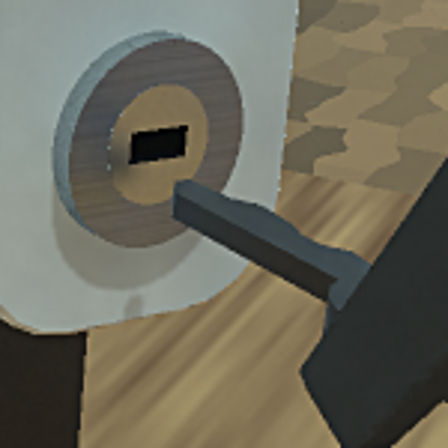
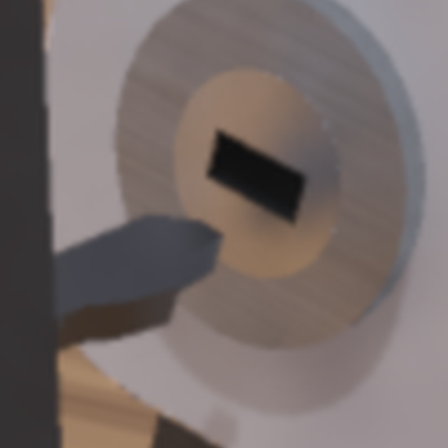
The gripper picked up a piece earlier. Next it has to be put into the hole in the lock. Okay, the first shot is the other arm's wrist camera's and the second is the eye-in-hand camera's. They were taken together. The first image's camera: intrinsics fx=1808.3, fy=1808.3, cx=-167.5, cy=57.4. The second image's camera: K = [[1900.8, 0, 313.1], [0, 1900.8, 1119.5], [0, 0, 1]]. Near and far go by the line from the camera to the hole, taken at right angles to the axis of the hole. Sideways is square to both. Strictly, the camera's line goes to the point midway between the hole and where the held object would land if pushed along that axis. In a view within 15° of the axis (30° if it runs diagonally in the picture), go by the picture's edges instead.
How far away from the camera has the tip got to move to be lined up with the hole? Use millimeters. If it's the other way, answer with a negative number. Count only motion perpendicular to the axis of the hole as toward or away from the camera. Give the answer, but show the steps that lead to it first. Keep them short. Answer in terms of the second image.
The second image: tip at (207, 245), hole at (256, 176)
The first image: tip at (180, 192), hole at (158, 144)
Let g be the gap along the axis, d the offset away from the second image's camera, and s the offset downward in the second image
s ≈ 2.3 mm
In the second image it looks 4.4 mm out along the axis: 0.54 g + 0.84 d - 0.01 s = 4.4
In the first image it looks 3.8 mm out along the axis: 0.68 g - 0.22 d + 0.7 s = 3.8
Solving: g = 4.1 mm, d = 2.6 mm
So: -2.6
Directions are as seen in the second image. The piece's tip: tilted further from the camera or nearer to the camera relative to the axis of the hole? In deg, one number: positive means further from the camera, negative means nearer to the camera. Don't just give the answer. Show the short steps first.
If it were straight, the piece would be seen about 35° from end-on
It's seen about 36° from end-on
Its rear end leans 36 - 35 = 1° further from the camera, so its tip points nearer to the camera
So: -1
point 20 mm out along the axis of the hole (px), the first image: (302, 211)
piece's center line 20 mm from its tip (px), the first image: (322, 267)
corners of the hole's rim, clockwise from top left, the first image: (131, 132), (187, 124), (184, 156), (128, 164)
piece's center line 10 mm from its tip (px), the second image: (116, 287)
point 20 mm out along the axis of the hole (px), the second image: (80, 263)
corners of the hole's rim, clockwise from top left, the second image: (217, 126), (308, 175), (295, 226), (205, 177)
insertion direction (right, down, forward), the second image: [0.47, -0.57, 0.67]
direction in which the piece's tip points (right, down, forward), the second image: [0.50, -0.55, 0.66]
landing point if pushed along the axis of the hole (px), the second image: (240, 228)
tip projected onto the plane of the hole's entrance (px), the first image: (153, 179)
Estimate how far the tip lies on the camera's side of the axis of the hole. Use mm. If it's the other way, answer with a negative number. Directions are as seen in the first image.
-1.4
